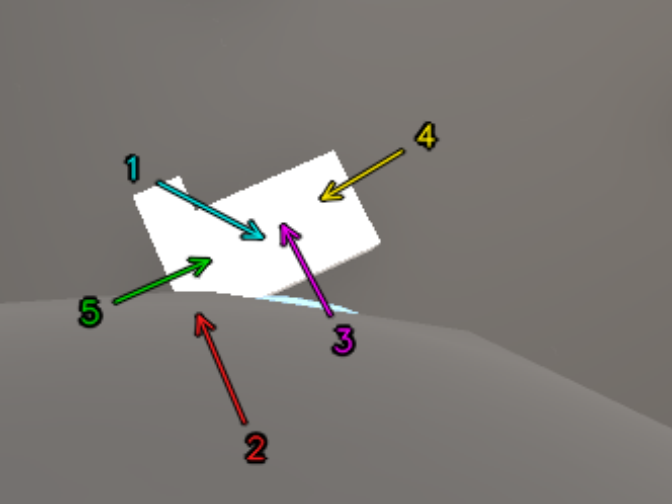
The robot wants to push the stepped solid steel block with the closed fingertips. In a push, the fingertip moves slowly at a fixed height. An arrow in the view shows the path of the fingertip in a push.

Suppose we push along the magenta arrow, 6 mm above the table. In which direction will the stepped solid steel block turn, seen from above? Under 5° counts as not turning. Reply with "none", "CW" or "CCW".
CCW
